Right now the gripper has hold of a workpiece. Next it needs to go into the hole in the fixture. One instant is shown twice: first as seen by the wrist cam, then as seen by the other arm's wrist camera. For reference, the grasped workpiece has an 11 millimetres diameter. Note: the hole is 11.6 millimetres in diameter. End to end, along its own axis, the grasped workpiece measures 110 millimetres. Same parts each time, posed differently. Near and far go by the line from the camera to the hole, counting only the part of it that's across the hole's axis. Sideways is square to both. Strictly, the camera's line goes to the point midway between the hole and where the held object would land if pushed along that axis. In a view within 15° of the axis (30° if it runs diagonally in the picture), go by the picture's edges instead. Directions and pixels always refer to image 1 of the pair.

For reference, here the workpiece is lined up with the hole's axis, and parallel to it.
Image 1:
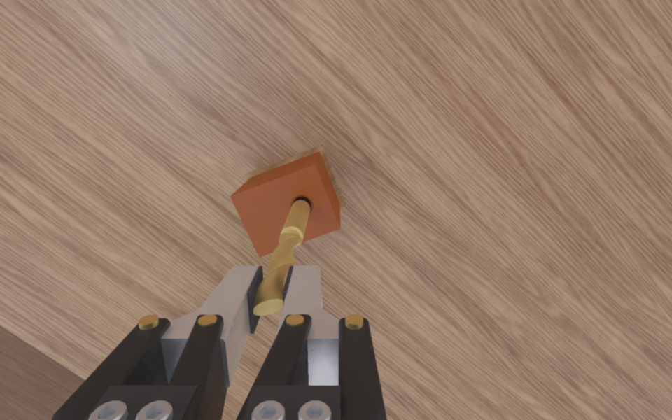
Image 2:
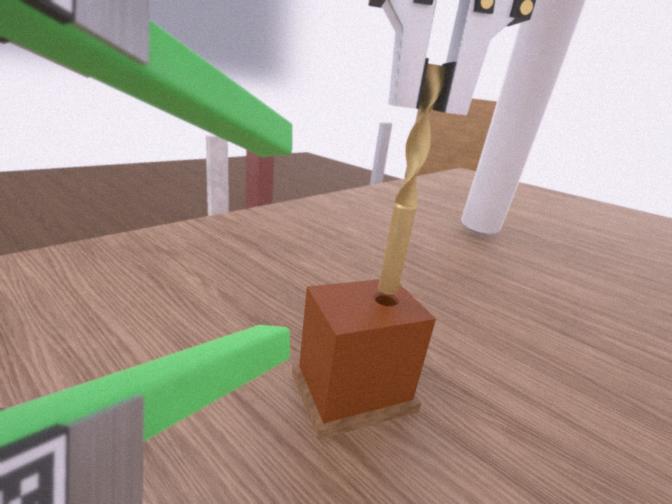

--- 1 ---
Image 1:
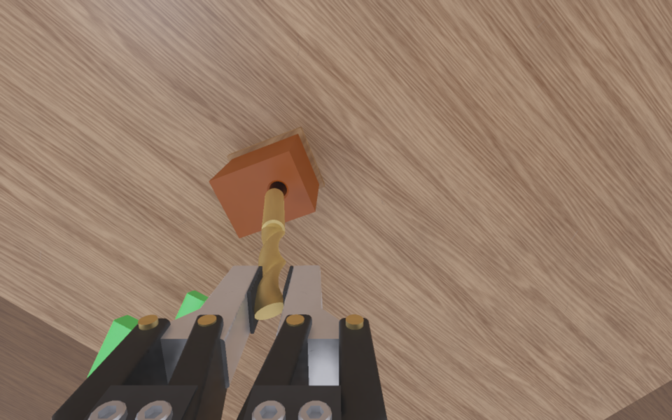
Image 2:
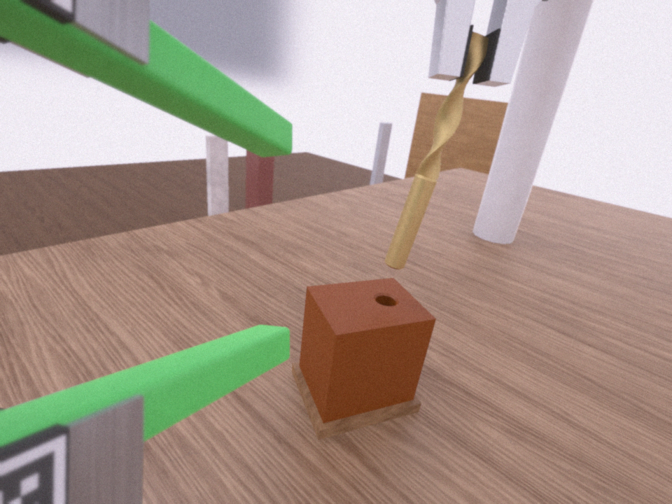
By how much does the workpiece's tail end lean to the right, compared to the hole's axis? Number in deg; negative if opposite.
7

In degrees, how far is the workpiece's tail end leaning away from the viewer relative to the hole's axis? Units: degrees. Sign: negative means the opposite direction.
-4

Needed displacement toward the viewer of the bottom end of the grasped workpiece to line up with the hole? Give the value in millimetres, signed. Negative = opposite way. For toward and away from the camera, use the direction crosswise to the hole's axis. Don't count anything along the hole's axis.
-3
